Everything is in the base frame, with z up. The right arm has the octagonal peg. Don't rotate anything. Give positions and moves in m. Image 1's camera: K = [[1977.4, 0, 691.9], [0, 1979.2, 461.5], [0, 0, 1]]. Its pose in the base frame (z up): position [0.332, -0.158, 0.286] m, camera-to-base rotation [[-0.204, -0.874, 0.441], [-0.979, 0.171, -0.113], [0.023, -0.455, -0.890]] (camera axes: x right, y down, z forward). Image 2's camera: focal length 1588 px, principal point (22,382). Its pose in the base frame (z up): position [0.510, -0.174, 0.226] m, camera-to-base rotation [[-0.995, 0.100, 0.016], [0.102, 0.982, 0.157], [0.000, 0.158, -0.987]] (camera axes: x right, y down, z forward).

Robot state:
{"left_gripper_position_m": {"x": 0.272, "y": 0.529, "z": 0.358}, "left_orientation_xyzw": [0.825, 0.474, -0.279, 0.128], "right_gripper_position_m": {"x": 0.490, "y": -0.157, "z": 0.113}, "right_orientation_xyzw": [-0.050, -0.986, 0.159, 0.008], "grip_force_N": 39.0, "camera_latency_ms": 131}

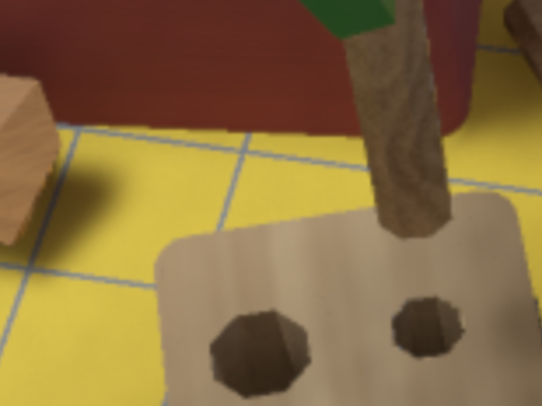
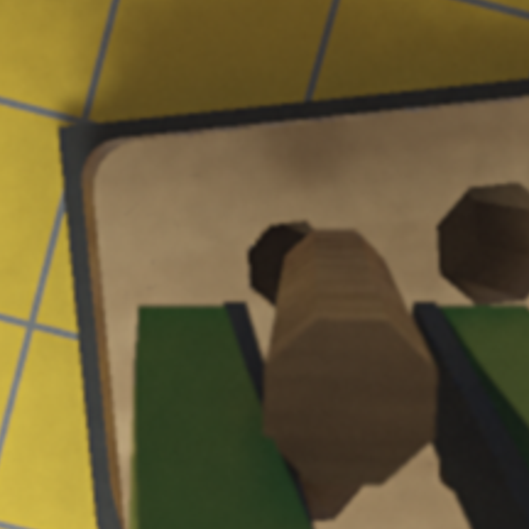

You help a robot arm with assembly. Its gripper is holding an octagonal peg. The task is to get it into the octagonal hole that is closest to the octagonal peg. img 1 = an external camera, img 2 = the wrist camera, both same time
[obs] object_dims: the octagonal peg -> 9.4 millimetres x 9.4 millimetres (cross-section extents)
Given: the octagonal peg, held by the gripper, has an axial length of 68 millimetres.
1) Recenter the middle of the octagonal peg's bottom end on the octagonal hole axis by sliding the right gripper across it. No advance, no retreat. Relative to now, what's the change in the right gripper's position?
{"x": 0.000, "y": 0.001, "z": 0.000}

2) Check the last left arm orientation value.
[0.825, 0.474, -0.279, 0.128]
